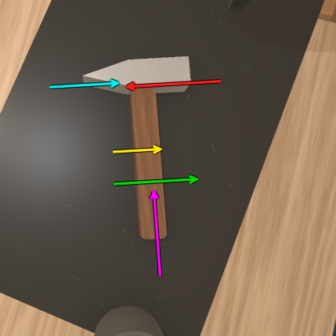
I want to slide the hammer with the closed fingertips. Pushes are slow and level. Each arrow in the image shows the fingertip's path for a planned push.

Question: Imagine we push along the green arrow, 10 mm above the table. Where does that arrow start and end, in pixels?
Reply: From [114, 184] to [196, 179]

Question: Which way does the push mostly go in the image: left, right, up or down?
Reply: right

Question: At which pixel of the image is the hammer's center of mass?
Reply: [145, 84]

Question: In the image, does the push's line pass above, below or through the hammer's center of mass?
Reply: Below it

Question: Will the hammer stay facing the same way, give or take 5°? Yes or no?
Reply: No
